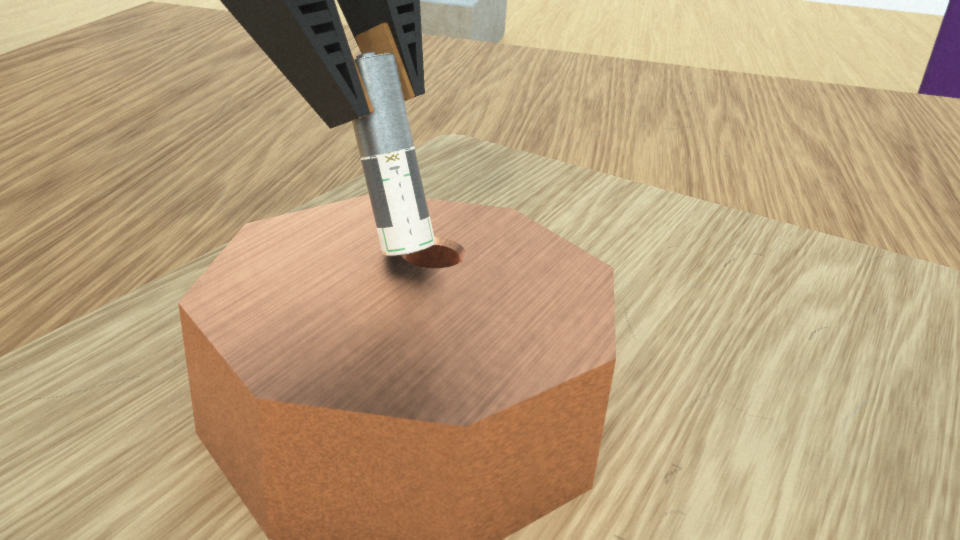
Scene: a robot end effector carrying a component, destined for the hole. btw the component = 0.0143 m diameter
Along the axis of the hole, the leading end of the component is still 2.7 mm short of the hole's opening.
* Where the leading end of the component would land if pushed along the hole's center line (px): x=409, y=258
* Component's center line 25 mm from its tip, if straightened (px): x=411, y=161

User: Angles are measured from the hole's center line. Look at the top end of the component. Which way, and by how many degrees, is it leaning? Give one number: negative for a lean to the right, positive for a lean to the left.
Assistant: +14.4°
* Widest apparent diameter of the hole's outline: 54 px
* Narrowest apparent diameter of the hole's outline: 26 px
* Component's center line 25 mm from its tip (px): x=388, y=156

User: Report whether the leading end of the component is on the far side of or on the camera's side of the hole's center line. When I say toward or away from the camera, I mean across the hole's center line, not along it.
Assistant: Camera's side

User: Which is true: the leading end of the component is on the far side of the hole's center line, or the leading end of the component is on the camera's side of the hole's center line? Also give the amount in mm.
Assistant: 4 mm to the camera's side
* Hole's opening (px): x=433, y=252

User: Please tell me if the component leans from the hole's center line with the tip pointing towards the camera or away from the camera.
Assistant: Towards

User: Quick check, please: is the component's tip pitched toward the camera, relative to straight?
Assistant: Yes
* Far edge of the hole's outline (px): x=433, y=239
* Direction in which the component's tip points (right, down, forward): [0.20, 0.96, 0.21]
